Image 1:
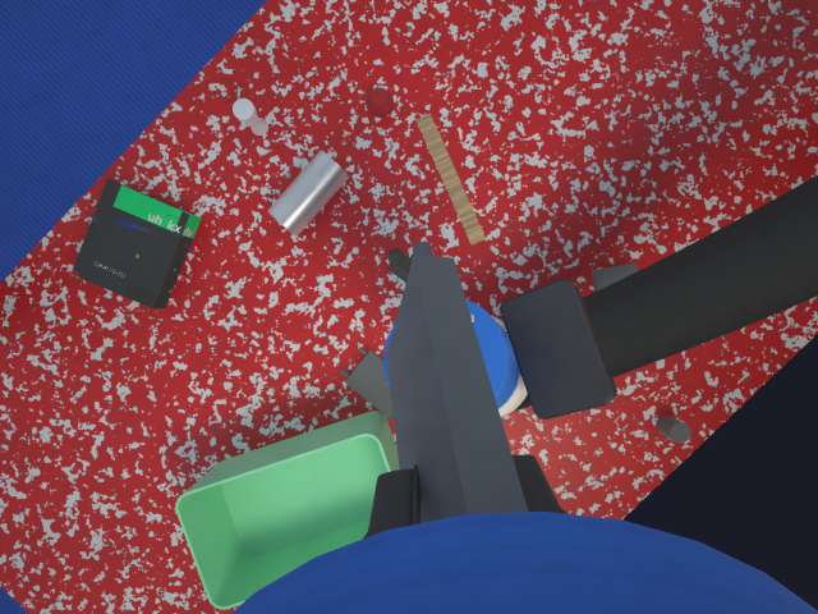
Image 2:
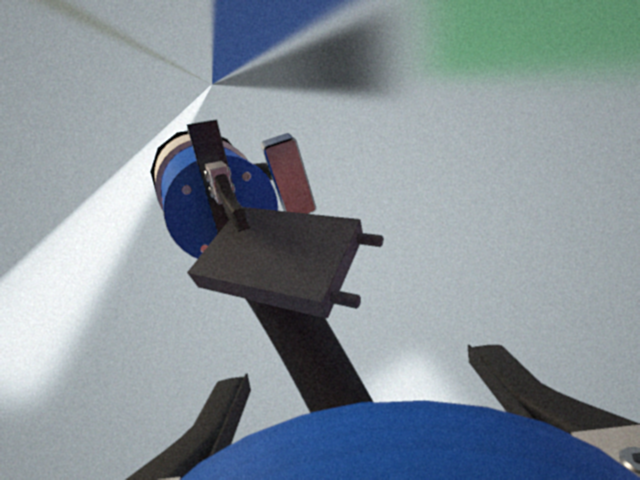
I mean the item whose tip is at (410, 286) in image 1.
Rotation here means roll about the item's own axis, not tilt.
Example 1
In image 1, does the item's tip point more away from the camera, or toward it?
away
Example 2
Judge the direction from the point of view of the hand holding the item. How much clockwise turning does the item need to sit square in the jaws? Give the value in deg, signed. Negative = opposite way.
-19
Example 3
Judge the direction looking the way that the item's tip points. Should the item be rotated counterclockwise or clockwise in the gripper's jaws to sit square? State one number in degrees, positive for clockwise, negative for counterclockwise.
-19
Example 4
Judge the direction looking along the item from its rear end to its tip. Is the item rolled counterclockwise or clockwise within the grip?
clockwise
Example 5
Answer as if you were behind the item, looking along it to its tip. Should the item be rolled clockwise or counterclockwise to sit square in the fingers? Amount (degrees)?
counterclockwise, 19°
